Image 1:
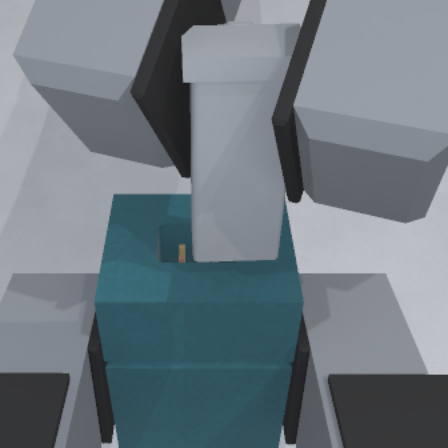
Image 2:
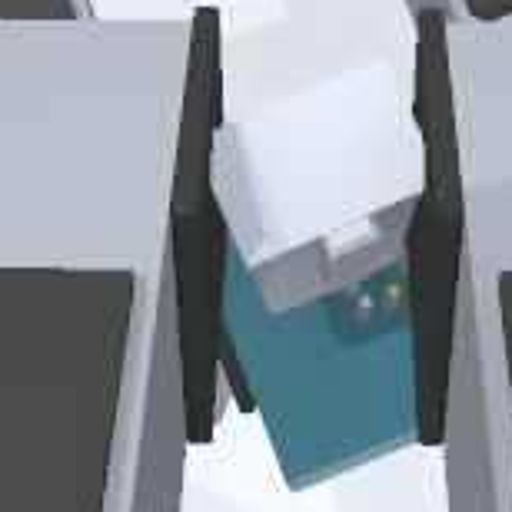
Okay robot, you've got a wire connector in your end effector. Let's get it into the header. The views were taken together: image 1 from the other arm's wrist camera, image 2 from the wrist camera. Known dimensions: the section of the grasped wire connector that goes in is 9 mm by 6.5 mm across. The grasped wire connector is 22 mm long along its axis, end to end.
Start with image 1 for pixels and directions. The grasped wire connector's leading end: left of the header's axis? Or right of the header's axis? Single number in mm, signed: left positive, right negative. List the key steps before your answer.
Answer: Tip at [233, 243], header at [198, 242]
Gap along the axis ≈ 2.6 mm
Pushed straight in, it lands at [232, 260]
Its miss has a component of 34.1 px right
Scale that way ≈ 8.73 px/mm
Offset = 34.1 / 8.73 = 3.9 mm
Answer: -3.9
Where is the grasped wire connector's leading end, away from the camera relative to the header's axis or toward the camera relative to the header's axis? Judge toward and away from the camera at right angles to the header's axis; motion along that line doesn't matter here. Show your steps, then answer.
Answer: Tip at [233, 243], header at [198, 242]
Gap along the axis ≈ 2.6 mm
Pushed straight in, it lands at [232, 260]
Its miss has a component of 17.4 px toward the camera
Scale that way ≈ 5.7 px/mm
Offset = 17.4 / 5.7 = 3.1 mm
Answer: toward
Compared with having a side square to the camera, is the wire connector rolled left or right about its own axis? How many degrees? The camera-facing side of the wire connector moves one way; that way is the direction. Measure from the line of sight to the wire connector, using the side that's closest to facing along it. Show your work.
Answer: Across its tip, its midline runs from [192, 244] to [274, 242]
Square to the camera, that would run from [192, 241] to [274, 245]
So it's rolled about 7° right
Answer: 7° right
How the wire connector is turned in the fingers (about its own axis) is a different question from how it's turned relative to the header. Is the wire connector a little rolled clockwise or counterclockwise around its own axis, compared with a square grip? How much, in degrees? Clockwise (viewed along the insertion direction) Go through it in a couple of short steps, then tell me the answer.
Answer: Across its tip, its midline runs from [192, 244] to [274, 242]
Square in the fingers, that would run from [195, 233] to [272, 253]
So it's rolled about 25° counterclockwise
Answer: 25° counterclockwise
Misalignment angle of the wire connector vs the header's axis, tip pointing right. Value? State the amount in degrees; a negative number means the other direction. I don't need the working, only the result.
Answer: 0
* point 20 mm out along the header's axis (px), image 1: [199, 78]
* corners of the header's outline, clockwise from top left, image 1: [159, 223], [238, 223], [241, 262], [155, 262]
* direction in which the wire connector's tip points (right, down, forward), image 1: [0.01, 0.73, 0.68]
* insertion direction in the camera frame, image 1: [0.01, 0.73, 0.68]
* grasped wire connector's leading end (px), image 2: [316, 241]
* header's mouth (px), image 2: [389, 272]
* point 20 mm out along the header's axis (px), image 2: [407, 211]
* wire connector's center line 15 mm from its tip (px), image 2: [317, 191]
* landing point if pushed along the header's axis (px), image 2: [316, 248]
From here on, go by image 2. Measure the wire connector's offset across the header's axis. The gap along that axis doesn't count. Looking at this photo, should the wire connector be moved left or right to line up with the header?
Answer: It should be moved right.
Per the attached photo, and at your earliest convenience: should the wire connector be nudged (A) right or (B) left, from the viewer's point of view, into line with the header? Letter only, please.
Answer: A
